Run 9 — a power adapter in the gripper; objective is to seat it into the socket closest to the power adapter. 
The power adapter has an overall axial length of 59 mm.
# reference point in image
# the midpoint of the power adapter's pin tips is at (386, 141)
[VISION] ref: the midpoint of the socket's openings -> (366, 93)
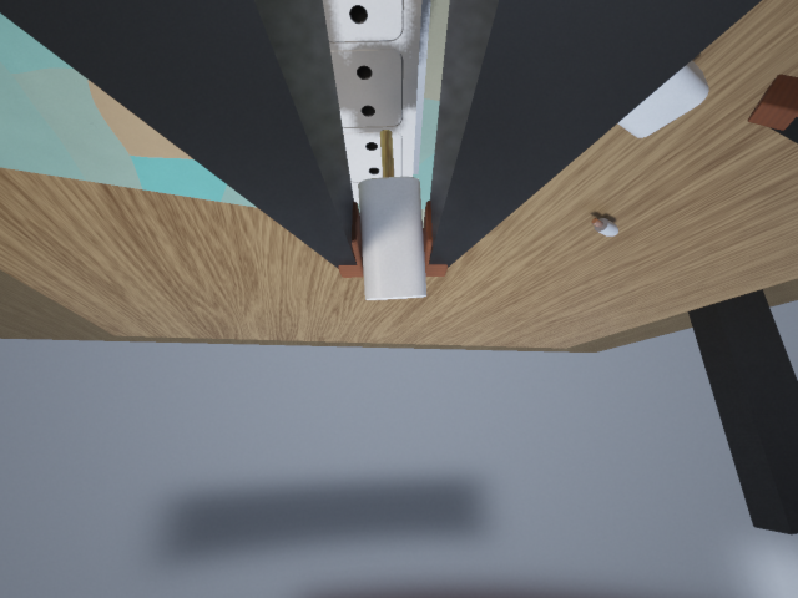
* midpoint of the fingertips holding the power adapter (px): (393, 259)
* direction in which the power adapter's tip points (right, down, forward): [-0.06, -1.00, -0.03]
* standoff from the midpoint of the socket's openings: 31.1 mm
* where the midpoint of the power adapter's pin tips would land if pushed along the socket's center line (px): (384, 80)
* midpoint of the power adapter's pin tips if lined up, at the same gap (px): (366, 153)
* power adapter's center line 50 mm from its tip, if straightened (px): (390, 261)
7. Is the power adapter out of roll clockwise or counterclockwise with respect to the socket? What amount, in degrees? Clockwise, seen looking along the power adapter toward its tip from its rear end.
0°
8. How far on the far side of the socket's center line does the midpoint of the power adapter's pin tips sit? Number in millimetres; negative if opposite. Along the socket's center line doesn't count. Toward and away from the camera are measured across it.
-6.2
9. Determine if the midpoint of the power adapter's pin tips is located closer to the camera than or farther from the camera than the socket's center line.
closer
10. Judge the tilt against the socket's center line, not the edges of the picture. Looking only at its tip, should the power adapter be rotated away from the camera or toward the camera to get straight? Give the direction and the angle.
Away from the camera, 21°
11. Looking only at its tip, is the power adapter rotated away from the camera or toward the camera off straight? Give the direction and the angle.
Toward the camera, 21°
